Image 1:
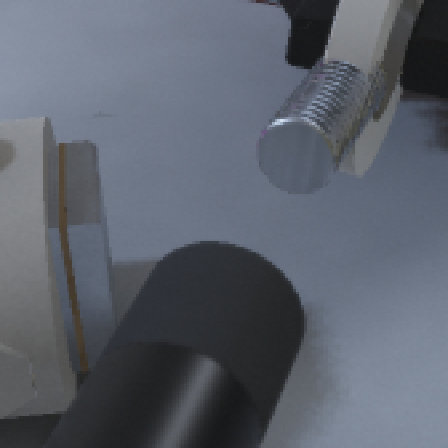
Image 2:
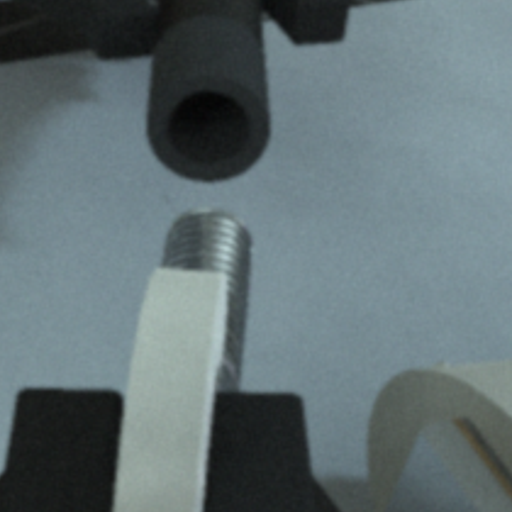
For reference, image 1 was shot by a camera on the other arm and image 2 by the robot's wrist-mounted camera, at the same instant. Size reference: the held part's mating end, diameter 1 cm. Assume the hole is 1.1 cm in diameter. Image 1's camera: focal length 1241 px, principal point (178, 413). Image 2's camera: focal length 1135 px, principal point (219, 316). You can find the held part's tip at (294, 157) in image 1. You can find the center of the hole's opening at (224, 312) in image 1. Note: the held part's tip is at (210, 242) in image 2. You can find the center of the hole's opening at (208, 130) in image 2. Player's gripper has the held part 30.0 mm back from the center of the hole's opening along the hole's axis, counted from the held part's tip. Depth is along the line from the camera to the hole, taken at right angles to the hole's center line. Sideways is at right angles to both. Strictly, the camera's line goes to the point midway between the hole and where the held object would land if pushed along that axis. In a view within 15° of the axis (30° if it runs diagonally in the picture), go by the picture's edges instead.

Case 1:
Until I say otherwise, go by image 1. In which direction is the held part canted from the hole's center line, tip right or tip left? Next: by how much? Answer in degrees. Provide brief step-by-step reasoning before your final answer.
Tip at (294, 157)
50 mm back along its center line: (400, 12)
If it were straight, that would be at (371, 8)
The difference has a component of 27.5 px right
At about 6.81 px/mm, that's 27.5 / 6.81 = 4.0 mm
Its tail end leans asin(4.0 / 50) = 5° that way, so its tip points left
So: 5° left
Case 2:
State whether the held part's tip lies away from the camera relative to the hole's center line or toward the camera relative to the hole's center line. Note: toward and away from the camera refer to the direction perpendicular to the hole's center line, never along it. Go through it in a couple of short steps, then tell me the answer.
Image 1: tip at (294, 157), hole at (224, 312)
Image 2: tip at (210, 242), hole at (208, 130)
Let g be the gap along the axis, d the offset away from image 1's camera, and s the offset to the right in image 1
s ≈ -0.8 mm
In image 1 it looks 19.9 mm out along the axis: 0.6 g - 0.8 d = 19.9
In image 2 it looks 12.3 mm out along the axis: 0.49 g + 0.85 d + 0.2 s = 12.3
Solving: g = 29.8 mm, d = -2.5 mm
So: Toward
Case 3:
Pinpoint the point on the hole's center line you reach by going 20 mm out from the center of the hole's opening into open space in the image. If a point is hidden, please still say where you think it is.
(272, 217)
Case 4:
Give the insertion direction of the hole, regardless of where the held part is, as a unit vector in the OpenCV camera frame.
[-0.30, 0.60, -0.75]
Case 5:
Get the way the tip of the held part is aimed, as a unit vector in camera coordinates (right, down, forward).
[-0.38, 0.58, -0.72]
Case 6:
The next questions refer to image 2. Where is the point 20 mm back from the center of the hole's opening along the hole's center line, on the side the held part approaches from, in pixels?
(207, 212)
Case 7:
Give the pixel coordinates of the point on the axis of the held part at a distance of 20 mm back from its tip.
(192, 357)
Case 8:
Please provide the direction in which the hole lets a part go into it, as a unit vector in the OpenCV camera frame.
[0.00, -0.62, 0.78]
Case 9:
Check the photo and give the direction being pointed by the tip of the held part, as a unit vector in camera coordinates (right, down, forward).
[0.08, -0.61, 0.79]
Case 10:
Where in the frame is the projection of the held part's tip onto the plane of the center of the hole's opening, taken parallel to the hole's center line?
(210, 113)
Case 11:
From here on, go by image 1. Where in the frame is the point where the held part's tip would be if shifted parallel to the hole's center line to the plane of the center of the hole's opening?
(226, 290)
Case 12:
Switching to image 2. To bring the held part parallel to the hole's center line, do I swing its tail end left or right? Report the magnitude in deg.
5° right
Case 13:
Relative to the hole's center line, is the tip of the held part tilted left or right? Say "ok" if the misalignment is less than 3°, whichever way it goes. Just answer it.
Right
